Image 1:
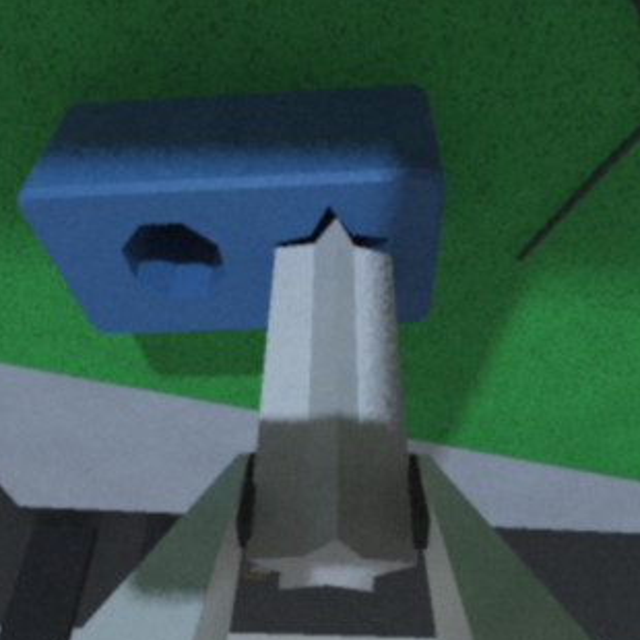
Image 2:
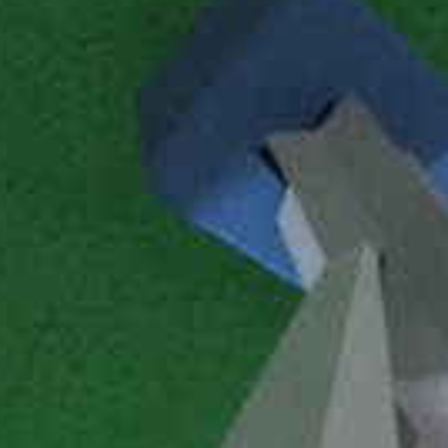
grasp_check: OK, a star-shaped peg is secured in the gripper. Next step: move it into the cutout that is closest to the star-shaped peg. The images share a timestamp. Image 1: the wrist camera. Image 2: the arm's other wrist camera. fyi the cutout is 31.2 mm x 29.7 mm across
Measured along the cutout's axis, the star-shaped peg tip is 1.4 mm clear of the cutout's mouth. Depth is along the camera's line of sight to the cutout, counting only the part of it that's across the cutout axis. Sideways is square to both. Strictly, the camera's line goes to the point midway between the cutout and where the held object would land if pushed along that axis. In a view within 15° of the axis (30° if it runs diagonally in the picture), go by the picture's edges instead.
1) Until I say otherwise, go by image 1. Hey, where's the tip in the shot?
(332, 265)

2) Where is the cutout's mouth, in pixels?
(332, 256)

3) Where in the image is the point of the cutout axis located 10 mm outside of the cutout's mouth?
(332, 282)

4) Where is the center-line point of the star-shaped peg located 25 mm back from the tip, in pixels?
(331, 335)

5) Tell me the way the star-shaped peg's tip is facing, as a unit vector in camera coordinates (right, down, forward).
[0.01, -0.80, 0.60]

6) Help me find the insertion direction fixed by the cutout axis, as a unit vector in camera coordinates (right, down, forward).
[0.01, -0.80, 0.60]

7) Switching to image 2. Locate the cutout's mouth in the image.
(325, 172)

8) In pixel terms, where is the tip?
(334, 167)

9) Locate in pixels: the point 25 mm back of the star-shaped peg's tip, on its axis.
(368, 222)

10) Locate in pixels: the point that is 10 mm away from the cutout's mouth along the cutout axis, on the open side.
(337, 192)

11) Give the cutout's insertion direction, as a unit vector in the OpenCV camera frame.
[-0.33, -0.49, 0.81]

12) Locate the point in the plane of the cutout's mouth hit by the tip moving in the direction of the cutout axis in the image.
(333, 164)

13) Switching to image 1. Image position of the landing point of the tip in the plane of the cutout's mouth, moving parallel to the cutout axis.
(332, 262)

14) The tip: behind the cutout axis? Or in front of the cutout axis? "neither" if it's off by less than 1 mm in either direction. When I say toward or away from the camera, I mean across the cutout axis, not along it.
Behind

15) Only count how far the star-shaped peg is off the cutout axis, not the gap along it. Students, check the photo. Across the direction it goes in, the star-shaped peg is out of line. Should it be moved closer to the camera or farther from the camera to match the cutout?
Closer

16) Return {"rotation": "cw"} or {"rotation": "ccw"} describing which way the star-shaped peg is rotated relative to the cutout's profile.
{"rotation": "cw"}

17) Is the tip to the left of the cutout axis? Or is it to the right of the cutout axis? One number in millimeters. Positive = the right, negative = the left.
0.0

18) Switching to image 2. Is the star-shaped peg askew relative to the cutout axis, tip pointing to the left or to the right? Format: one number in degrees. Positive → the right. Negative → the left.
0
